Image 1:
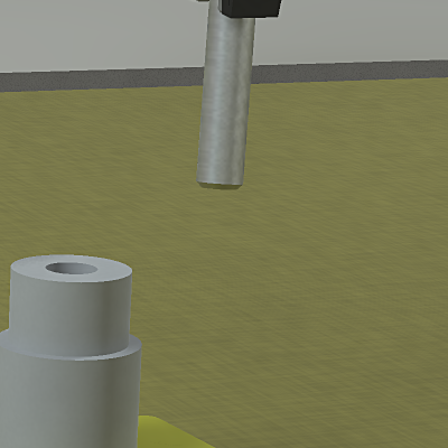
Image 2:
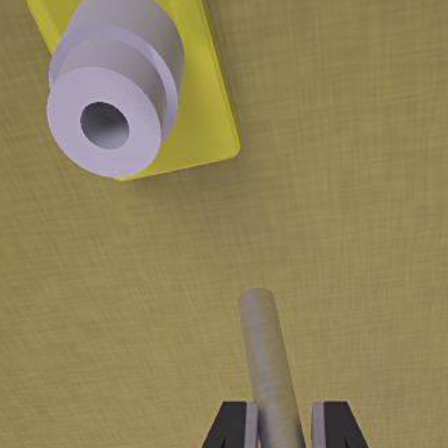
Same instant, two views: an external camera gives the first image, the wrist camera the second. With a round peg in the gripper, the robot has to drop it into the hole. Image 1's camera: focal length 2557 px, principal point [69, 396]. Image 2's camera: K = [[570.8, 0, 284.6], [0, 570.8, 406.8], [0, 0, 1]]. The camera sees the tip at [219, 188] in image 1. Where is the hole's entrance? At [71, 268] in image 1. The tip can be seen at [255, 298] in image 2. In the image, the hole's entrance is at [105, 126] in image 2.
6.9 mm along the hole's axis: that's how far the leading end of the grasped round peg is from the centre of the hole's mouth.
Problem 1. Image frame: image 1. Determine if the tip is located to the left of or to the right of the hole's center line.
Right
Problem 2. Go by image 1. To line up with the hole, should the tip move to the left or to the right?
Left
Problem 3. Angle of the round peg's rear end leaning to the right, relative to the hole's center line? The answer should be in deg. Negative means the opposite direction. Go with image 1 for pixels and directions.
1
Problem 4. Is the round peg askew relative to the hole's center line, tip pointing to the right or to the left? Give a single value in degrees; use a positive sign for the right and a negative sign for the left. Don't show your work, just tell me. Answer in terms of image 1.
-1
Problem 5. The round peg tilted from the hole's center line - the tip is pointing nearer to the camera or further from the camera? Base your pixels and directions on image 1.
Nearer
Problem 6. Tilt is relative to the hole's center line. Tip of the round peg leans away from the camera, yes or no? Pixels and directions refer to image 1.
No
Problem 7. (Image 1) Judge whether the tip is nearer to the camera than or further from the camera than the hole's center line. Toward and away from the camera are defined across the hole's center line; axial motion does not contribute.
Further
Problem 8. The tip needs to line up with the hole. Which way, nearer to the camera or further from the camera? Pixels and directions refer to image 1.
Nearer
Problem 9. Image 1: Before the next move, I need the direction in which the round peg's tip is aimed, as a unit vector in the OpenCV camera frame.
[-0.07, 0.99, 0.14]
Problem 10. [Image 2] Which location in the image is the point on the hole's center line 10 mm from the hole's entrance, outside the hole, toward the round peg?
[95, 157]
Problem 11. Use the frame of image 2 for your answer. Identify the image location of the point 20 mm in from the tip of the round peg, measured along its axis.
[269, 373]
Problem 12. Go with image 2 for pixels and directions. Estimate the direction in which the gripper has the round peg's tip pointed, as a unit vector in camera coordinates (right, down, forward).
[-0.16, -0.82, 0.55]
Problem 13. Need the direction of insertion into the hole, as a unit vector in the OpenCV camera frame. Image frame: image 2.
[-0.04, -0.79, 0.61]
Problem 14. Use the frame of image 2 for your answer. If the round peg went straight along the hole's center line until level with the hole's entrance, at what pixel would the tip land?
[255, 276]
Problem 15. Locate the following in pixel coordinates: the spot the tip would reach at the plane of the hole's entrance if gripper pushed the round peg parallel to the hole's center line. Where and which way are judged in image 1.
[216, 229]
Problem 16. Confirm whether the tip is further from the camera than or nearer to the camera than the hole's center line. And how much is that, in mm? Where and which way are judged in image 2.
26.4 mm further
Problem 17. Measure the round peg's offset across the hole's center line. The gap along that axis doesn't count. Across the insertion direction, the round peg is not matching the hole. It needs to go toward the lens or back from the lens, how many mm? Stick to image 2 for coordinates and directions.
Toward the lens, 26.4 mm.
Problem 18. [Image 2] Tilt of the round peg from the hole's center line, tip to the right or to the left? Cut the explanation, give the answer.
Left
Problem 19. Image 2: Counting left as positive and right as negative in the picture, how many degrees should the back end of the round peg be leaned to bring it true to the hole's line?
8°
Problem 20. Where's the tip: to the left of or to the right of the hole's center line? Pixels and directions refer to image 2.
Right
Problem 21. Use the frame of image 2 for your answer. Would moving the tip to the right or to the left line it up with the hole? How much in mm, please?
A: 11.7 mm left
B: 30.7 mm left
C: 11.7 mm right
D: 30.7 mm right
B
